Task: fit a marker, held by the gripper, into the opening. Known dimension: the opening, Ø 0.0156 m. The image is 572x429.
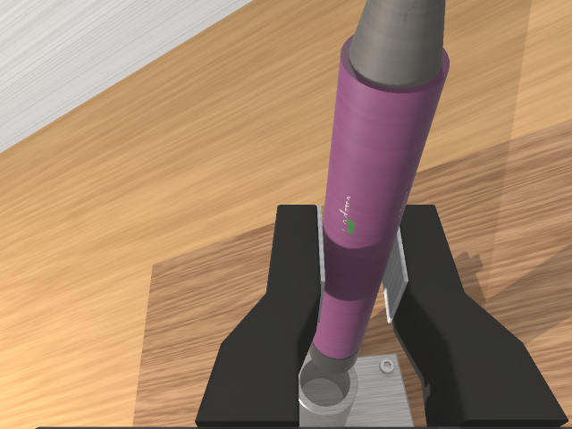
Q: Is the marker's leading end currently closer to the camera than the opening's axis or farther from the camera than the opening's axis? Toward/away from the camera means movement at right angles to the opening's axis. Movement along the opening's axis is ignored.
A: farther

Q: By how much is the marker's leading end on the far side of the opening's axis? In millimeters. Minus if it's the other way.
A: 7.4

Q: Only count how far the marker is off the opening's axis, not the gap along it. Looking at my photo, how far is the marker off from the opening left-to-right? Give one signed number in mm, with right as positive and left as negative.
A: +0.8 mm

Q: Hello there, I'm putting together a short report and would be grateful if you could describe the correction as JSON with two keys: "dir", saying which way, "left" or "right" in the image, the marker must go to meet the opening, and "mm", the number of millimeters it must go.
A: {"dir": "left", "mm": 0.8}
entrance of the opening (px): x=325, y=380
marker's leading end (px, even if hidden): x=333, y=351
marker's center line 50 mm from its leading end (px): x=350, y=269
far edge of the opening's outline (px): x=329, y=357
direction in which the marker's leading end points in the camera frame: [0.00, 0.59, 0.81]
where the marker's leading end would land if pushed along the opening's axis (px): x=332, y=358
